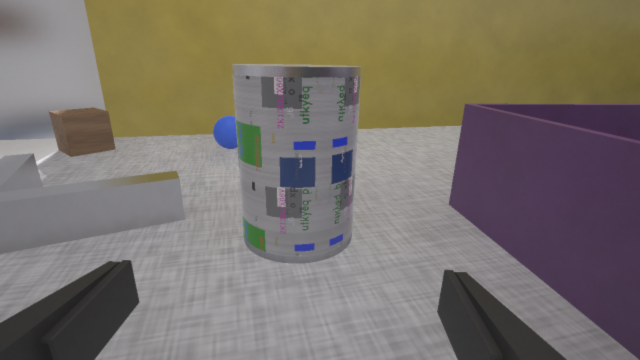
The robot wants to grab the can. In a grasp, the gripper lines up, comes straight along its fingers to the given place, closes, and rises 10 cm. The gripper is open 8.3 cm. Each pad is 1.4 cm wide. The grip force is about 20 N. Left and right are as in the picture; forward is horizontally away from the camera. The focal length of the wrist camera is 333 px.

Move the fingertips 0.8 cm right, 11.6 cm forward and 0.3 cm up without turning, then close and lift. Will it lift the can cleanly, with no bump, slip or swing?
No.
